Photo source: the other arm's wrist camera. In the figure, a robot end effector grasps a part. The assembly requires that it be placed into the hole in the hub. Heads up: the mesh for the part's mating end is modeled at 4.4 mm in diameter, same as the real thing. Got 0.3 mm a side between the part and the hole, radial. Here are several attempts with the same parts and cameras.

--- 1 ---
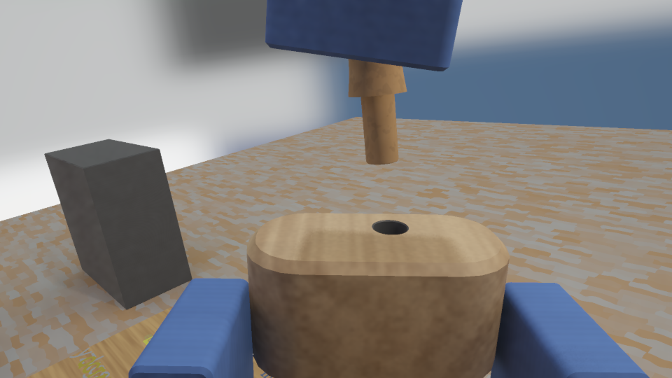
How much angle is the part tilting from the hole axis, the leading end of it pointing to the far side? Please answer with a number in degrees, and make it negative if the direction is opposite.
-4
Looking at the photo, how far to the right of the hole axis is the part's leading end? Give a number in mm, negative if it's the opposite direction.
-2
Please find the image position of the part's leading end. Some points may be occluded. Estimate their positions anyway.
(382, 161)
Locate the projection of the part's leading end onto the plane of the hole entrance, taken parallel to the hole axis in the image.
(379, 230)
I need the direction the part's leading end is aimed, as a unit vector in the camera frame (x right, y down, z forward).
[0.10, 0.96, 0.25]
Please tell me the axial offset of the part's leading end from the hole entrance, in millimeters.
10 mm

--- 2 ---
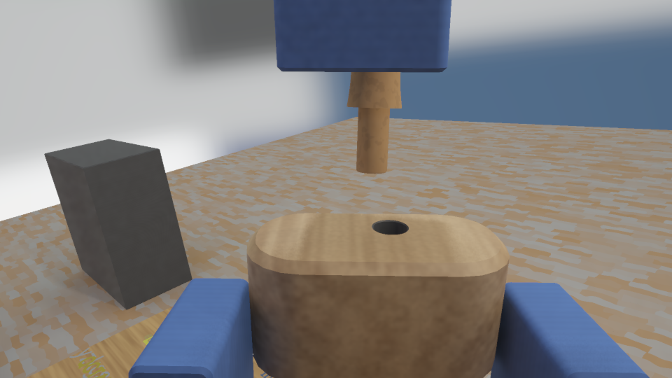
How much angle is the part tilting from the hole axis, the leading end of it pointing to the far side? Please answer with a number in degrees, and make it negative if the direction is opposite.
-8
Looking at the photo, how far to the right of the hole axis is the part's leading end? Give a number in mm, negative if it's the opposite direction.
-3
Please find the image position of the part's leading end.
(371, 171)
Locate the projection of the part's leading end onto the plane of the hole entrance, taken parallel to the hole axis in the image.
(369, 222)
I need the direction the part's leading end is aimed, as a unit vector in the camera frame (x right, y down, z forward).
[-0.03, 0.98, 0.20]
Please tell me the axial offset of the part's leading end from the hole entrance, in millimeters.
8 mm

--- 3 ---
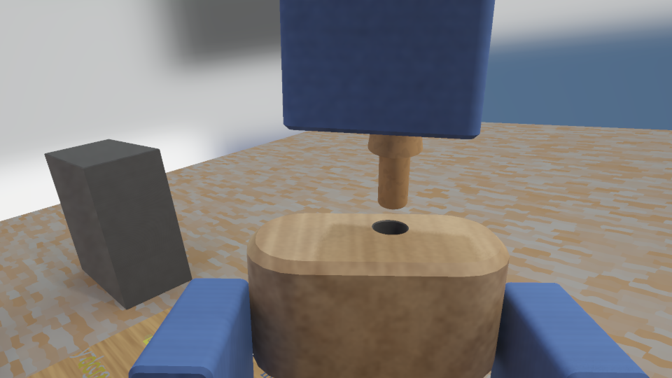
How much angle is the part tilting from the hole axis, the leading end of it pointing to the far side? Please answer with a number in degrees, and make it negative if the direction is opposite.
10
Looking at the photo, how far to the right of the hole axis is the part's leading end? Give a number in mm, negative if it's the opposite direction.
0
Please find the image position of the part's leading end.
(392, 202)
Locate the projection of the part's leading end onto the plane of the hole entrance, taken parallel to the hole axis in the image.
(391, 219)
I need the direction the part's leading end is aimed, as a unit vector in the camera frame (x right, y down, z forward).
[0.02, 0.87, 0.49]
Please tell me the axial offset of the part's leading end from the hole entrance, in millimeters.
3 mm

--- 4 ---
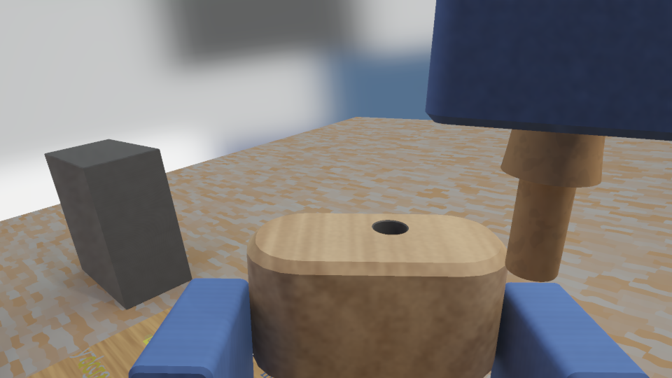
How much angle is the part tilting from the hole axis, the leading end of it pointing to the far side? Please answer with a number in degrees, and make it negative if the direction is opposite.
-1
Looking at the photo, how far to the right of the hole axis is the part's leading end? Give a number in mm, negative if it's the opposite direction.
16
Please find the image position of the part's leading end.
(530, 270)
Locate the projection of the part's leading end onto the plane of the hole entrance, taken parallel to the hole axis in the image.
(519, 336)
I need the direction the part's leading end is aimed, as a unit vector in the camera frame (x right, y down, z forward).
[-0.04, 0.95, 0.31]
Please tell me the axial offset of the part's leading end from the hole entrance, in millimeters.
7 mm

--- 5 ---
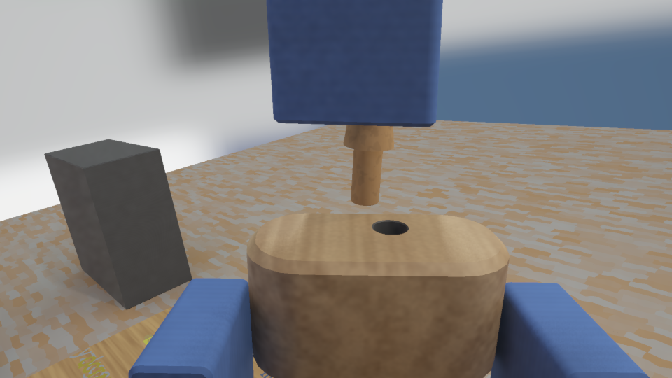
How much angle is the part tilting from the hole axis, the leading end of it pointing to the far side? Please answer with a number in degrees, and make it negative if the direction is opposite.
0
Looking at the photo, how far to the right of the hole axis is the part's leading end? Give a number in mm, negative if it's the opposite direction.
-4
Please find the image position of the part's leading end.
(364, 200)
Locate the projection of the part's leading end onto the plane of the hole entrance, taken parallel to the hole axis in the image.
(364, 211)
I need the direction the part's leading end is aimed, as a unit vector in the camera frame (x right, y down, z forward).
[-0.05, 0.94, 0.33]
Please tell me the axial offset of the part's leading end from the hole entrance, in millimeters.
2 mm

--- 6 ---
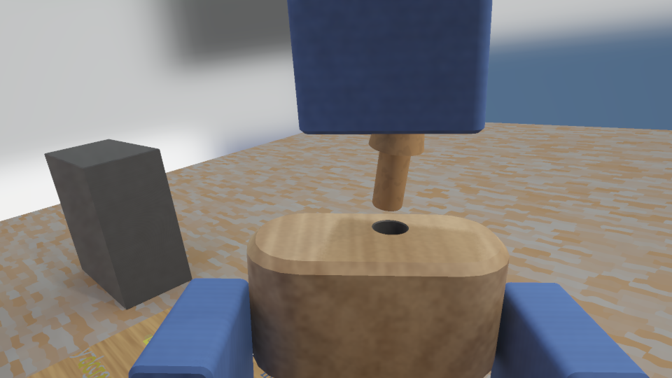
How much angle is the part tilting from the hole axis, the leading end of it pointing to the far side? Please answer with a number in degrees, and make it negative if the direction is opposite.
4
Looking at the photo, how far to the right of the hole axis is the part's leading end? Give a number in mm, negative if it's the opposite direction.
-1
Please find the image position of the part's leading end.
(386, 204)
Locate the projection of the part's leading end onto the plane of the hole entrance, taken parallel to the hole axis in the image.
(386, 223)
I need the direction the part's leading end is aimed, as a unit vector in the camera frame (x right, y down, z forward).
[-0.10, 0.91, 0.41]
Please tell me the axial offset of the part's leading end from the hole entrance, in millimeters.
3 mm

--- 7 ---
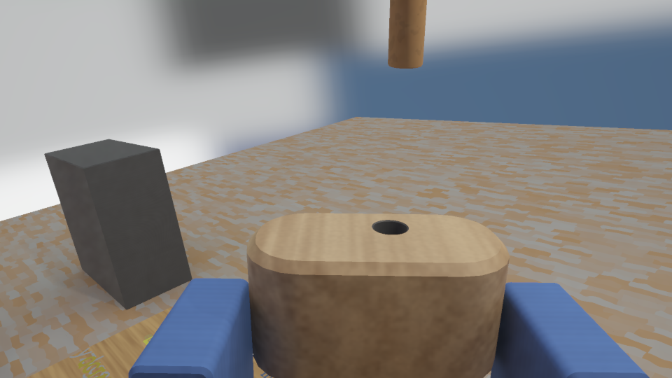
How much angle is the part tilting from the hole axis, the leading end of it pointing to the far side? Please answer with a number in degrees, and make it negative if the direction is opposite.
7
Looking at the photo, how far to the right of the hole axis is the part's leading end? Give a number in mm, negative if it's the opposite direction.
1
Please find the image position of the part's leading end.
(405, 65)
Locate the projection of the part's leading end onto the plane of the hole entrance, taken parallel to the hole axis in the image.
(395, 229)
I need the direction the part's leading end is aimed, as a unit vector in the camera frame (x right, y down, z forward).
[0.01, 0.90, 0.44]
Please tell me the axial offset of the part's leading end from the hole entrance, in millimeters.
23 mm
